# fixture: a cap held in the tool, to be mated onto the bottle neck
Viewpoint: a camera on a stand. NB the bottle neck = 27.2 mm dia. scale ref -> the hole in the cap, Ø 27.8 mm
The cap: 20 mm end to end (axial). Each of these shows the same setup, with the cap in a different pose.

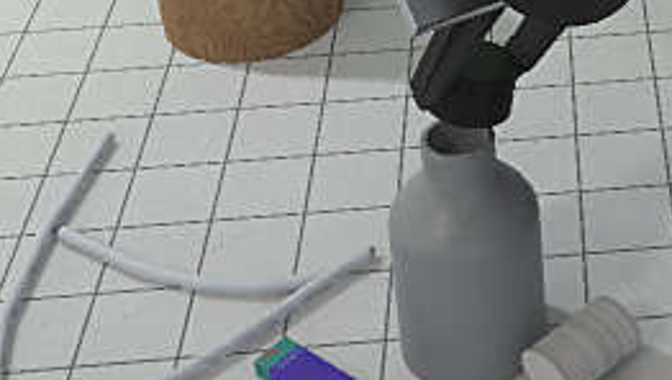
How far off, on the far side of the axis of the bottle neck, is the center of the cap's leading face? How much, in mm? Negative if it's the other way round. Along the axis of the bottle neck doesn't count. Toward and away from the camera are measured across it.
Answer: 2.0
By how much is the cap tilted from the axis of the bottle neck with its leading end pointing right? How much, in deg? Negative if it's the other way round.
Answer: -12
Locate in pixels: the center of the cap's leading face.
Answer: (468, 107)

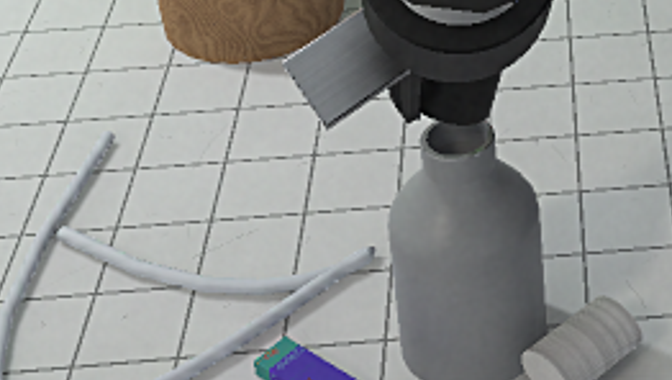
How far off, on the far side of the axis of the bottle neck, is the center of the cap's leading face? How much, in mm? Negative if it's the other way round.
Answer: -1.2
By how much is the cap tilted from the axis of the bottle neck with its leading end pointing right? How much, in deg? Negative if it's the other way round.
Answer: -19
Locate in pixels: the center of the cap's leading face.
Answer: (448, 103)

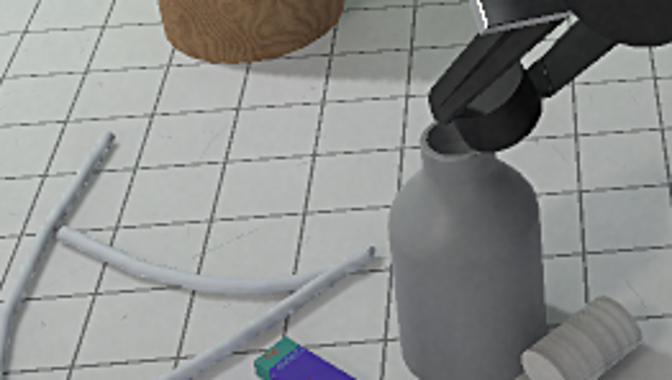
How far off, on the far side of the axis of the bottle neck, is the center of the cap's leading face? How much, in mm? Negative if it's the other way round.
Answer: -5.8
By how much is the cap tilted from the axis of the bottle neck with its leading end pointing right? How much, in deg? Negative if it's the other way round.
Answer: 20
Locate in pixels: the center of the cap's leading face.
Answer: (502, 118)

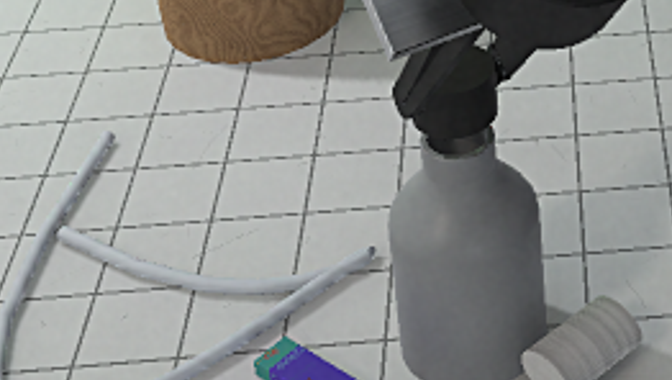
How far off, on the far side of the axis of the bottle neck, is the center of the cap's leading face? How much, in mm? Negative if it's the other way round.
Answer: 0.0
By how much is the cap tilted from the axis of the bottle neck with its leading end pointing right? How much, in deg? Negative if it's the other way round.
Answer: 0
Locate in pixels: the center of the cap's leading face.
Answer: (455, 113)

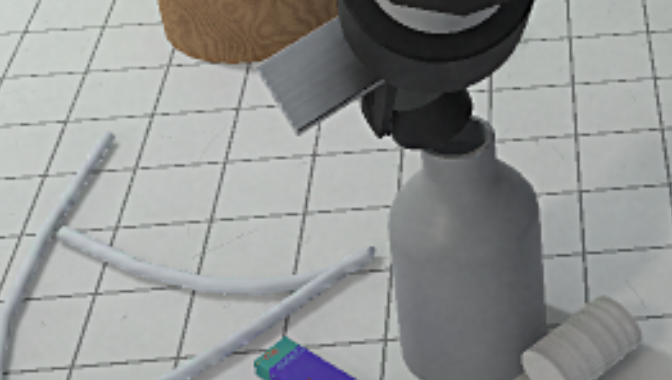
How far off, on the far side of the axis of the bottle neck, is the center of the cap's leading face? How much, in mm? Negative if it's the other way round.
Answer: -0.3
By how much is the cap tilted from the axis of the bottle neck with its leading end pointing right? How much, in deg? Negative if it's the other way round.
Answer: 14
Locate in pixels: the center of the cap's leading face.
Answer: (431, 117)

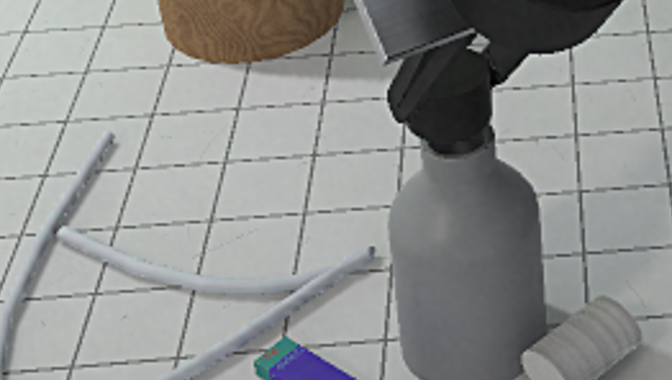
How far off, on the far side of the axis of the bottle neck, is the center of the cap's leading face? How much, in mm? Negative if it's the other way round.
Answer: 0.9
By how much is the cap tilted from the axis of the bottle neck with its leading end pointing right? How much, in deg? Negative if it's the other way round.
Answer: 0
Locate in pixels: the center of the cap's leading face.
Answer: (449, 116)

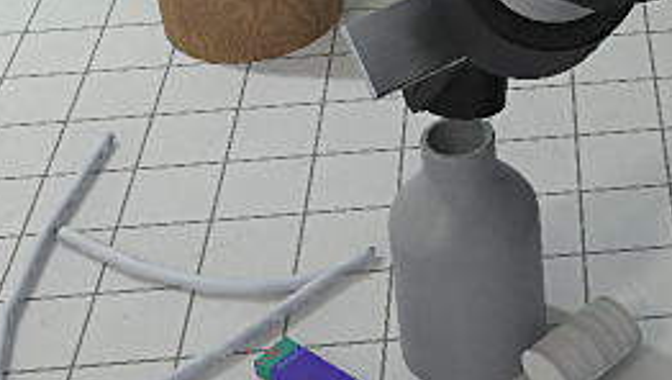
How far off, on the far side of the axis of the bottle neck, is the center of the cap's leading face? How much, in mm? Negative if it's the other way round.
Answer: -5.0
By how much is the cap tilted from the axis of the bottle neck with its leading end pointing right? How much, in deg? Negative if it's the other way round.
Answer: -9
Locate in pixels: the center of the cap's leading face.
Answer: (462, 101)
